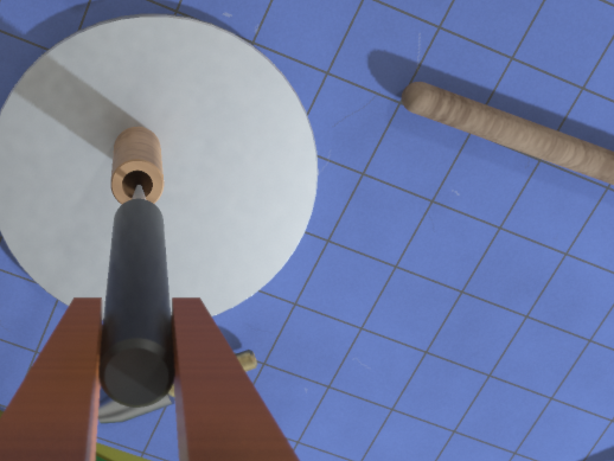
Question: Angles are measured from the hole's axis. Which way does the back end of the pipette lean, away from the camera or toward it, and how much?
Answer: Toward the camera, 3 degrees.

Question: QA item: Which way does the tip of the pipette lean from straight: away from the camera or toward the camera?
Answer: The tip leans 3° away from the camera.

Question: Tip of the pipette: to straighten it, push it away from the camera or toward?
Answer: Toward
